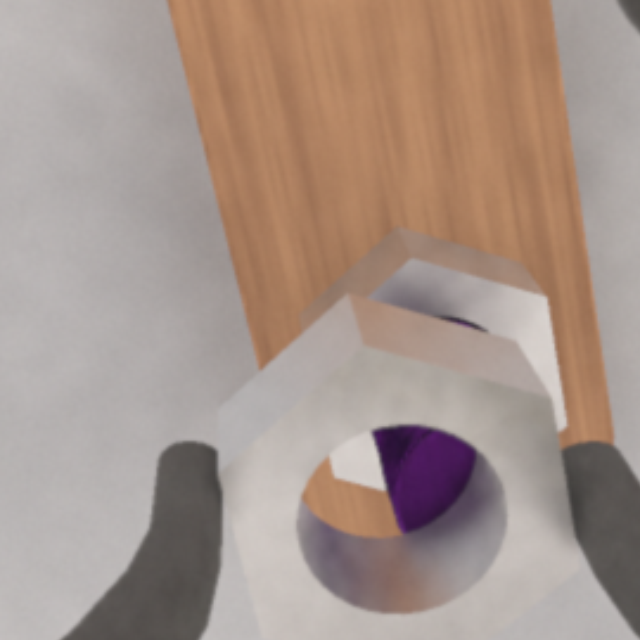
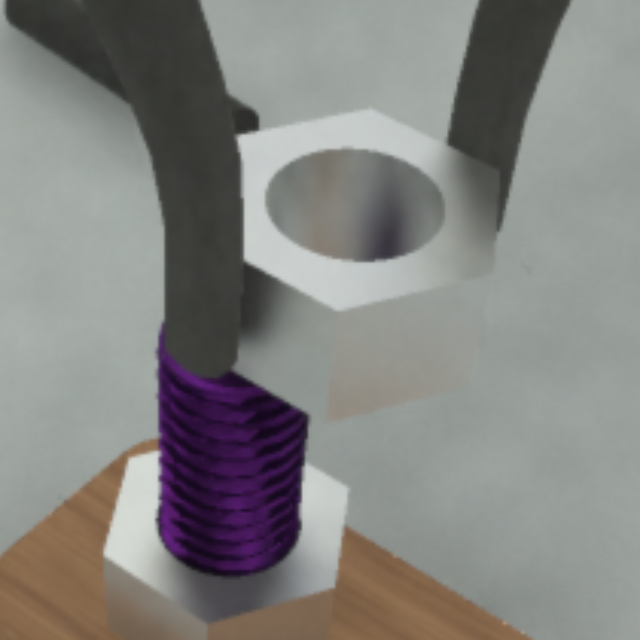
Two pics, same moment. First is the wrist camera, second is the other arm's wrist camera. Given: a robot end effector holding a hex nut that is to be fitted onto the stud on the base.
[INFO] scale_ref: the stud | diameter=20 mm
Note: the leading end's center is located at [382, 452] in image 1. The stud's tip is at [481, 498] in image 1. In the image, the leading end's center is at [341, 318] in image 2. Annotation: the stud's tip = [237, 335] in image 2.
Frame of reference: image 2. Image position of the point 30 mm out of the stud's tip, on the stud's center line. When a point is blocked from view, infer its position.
[248, 118]
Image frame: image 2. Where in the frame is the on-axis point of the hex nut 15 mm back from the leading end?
[353, 217]
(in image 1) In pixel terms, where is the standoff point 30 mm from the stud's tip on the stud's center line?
[537, 638]
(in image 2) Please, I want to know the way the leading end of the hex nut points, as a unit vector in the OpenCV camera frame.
[-0.04, 0.60, 0.80]
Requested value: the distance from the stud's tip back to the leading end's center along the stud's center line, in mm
1.4 mm
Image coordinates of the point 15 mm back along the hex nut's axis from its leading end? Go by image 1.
[399, 513]
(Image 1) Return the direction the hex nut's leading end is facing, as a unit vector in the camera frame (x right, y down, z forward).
[-0.01, -0.39, 0.92]
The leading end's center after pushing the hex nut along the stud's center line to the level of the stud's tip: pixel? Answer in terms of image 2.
[340, 327]
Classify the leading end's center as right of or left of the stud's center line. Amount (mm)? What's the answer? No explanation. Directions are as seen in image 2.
Right, 12.4 mm
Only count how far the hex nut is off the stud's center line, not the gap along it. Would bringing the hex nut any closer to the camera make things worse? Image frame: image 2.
No
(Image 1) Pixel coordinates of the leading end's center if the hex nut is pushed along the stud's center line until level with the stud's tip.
[381, 447]
